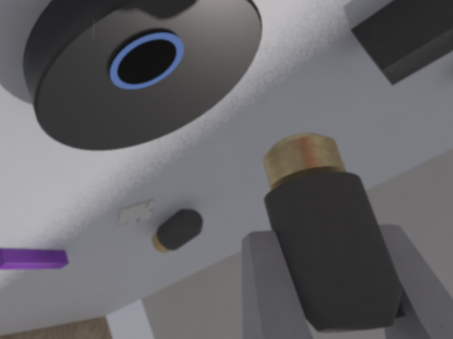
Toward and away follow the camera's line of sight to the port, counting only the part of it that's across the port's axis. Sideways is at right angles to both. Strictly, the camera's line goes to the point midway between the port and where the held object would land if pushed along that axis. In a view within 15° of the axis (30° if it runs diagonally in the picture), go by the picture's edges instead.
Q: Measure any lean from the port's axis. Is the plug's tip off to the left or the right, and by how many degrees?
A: The right, 11.6°
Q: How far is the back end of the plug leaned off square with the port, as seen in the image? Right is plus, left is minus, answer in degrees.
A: -11.6°
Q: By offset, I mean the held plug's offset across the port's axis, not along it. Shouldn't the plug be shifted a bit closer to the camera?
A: Yes
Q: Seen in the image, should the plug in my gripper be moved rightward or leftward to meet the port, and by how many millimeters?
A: Leftward, 24.1 mm
